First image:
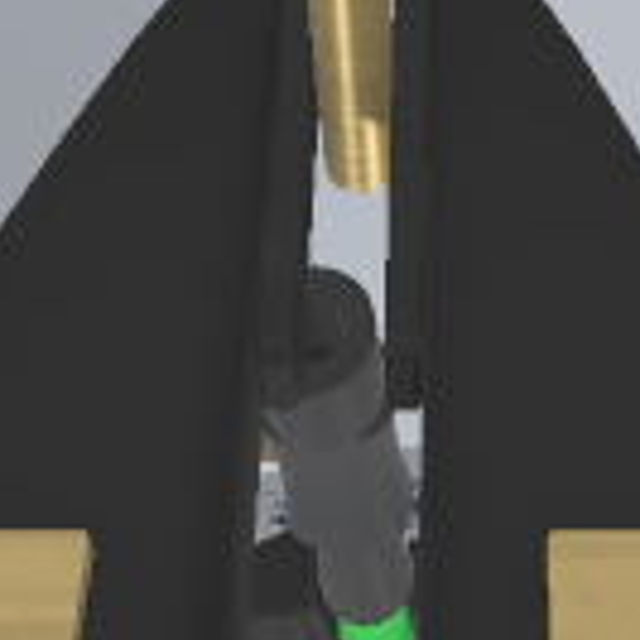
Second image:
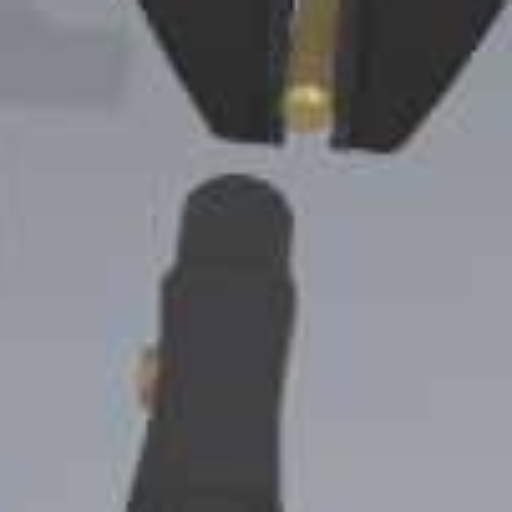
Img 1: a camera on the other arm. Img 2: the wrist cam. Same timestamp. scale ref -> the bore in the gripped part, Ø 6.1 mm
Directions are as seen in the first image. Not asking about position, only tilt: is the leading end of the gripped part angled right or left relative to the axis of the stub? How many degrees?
2° left
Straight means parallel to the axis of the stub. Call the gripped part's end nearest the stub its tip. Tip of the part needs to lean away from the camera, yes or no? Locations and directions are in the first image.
Yes
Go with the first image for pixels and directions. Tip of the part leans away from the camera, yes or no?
No
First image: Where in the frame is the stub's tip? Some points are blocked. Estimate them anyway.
(361, 167)
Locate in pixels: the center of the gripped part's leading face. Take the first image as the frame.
(310, 327)
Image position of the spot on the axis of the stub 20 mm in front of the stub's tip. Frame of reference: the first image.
(370, 293)
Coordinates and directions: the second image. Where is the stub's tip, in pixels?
(305, 113)
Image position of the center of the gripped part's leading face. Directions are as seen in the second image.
(237, 219)
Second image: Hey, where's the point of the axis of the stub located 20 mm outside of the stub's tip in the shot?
(291, 213)
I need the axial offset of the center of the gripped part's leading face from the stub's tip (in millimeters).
23.7
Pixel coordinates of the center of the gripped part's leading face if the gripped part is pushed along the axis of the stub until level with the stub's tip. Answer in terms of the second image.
(259, 100)
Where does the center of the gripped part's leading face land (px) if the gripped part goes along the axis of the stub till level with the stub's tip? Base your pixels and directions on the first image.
(291, 181)
